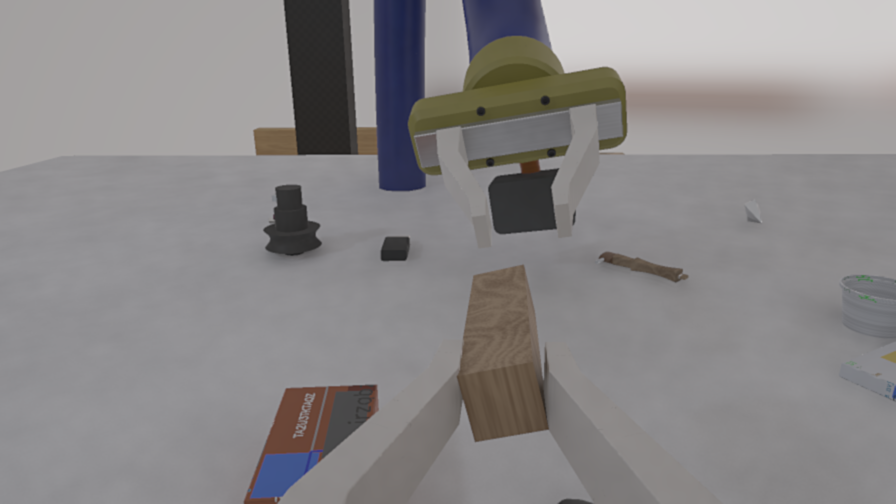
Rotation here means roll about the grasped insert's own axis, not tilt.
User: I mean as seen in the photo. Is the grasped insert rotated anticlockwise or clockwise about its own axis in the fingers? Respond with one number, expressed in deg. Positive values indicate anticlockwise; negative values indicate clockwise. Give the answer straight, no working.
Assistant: 14

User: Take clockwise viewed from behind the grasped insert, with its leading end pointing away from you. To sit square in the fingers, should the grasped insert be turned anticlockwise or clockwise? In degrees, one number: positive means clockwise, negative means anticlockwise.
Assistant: 14

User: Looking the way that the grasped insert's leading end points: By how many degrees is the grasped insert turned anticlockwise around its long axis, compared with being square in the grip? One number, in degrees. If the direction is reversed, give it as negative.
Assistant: 14

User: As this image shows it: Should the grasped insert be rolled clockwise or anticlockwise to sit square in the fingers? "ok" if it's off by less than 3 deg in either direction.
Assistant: clockwise
